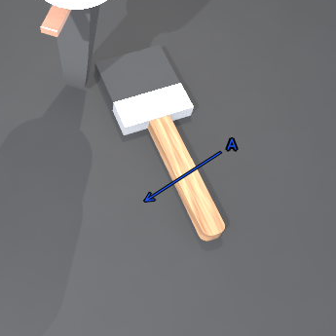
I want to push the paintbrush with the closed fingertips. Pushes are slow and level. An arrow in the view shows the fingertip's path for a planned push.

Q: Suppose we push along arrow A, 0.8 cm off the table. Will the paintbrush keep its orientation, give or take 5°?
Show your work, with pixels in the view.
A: The push goes from [220, 152] to [145, 200].
In the view, it goes mostly left.
The center of mass is at [156, 116].
The push's line passes below the center of mass.
Pushing left, below the center of mass, turns it clockwise.
Answer: No.
